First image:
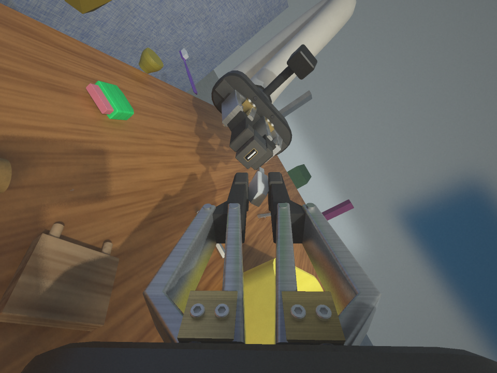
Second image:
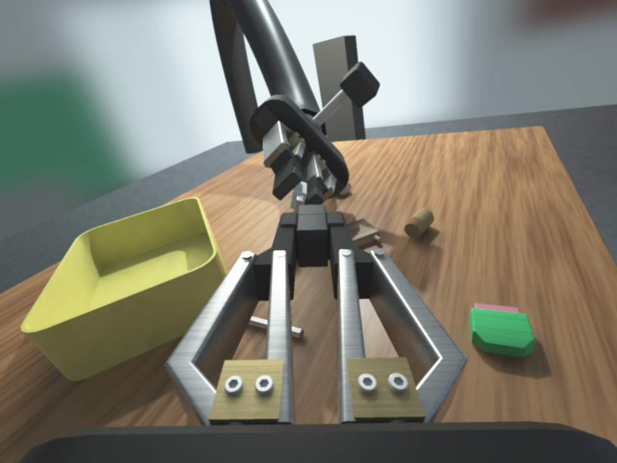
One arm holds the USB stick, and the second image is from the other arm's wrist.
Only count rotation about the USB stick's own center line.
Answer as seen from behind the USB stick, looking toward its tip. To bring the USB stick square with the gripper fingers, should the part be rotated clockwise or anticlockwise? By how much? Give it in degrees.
30 degrees anticlockwise
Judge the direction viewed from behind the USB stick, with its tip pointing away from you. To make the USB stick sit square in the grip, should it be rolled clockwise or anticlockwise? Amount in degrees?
30 degrees anticlockwise
